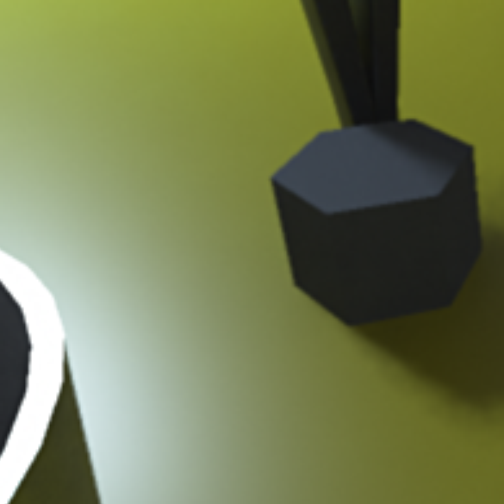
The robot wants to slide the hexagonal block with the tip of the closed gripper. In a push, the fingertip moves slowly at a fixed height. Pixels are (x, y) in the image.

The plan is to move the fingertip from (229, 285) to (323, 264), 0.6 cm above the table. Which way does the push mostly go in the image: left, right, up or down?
right

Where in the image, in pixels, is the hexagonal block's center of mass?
(383, 216)

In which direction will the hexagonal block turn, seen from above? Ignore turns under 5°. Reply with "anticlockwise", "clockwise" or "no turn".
no turn
